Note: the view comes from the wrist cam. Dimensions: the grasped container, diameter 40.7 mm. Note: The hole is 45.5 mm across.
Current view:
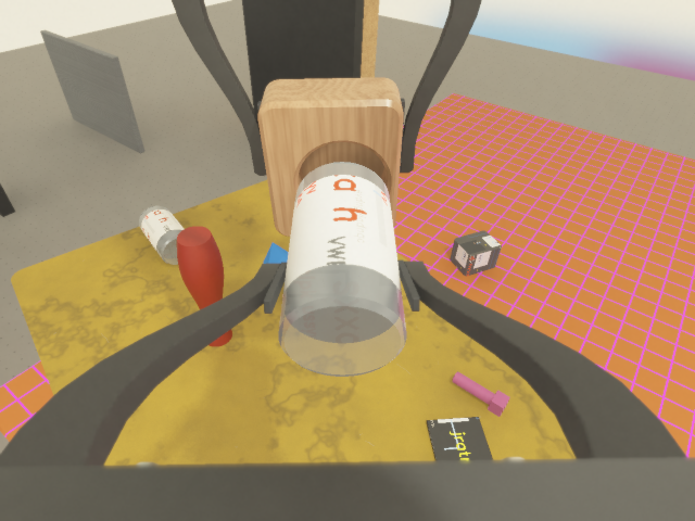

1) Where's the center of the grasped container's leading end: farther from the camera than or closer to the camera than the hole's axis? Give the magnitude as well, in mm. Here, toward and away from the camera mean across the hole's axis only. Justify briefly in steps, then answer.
Leading end at [342, 200], hole at [342, 184]
Gap along the axis ≈ 31.1 mm
Pushed straight in, it lands at [342, 162]
Its miss has a component of 22.3 px closer to the camera
Scale that way ≈ 1.72 px/mm
Offset = 22.3 / 1.72 = 13.0 mm
So: Closer, 13.0 mm
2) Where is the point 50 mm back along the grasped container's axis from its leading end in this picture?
[342, 282]
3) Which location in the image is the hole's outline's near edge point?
[342, 144]
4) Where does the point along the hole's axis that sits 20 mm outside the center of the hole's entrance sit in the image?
[342, 208]
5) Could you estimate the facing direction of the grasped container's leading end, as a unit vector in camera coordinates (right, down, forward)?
[0.00, -0.68, 0.73]
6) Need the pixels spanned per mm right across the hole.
2.0
